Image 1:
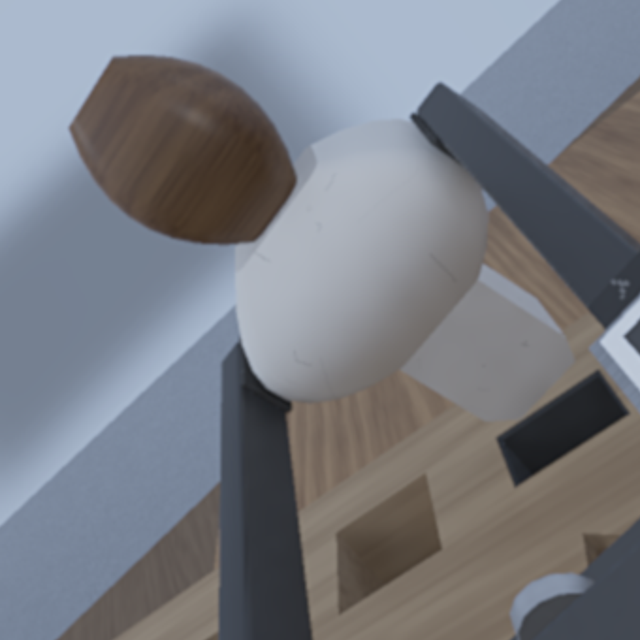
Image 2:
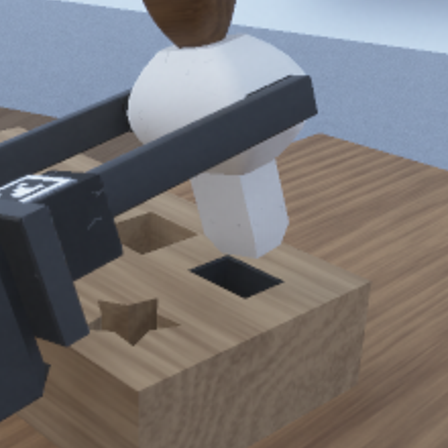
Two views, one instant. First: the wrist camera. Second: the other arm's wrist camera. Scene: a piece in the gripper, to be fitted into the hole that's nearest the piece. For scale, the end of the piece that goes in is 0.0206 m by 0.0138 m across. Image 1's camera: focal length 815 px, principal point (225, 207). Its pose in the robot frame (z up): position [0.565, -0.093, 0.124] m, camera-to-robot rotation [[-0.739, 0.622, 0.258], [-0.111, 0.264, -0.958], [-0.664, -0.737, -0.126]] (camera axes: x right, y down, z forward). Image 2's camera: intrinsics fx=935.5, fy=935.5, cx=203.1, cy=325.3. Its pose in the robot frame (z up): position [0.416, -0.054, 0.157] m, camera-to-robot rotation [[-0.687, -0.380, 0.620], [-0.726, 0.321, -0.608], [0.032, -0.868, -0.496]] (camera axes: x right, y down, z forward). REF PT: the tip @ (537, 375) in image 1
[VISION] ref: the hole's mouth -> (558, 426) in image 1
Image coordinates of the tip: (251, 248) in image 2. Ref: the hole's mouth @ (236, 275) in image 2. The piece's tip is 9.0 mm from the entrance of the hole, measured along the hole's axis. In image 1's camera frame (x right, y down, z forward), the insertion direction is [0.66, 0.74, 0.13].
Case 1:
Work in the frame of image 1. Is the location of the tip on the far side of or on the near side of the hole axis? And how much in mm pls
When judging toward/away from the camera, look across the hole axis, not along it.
far side, 2.0 mm
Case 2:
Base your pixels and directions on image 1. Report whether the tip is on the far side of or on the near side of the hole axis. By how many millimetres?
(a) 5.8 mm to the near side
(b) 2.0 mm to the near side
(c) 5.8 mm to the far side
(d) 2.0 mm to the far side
d
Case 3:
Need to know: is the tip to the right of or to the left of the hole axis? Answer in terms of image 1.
right
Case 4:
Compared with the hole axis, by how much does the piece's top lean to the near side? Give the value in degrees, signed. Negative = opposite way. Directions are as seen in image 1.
7
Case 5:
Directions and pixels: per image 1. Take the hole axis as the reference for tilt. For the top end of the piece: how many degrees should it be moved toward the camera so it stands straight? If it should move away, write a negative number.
-7°
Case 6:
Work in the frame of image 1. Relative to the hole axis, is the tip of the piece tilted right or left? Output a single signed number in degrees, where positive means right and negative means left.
15
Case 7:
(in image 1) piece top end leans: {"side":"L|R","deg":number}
{"side":"L","deg":15}
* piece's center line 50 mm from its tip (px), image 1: (314, 234)
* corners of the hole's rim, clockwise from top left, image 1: (499, 437), (596, 372), (625, 414), (517, 483)
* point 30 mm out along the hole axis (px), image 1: (453, 306)
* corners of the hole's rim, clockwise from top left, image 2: (191, 270), (228, 256), (281, 281), (244, 297)
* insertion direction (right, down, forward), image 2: [-0.03, 0.87, 0.50]
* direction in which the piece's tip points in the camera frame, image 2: [0.24, 0.88, 0.42]
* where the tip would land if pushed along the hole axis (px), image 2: (249, 277)
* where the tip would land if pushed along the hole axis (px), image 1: (568, 410)
